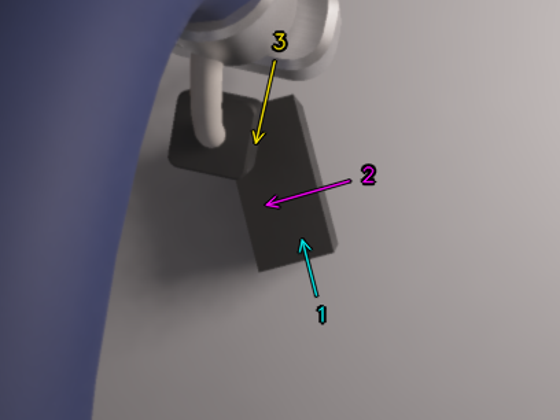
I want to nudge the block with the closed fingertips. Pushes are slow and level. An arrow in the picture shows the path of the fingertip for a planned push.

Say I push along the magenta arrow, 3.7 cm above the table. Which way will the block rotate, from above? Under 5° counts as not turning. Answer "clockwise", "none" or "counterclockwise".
clockwise
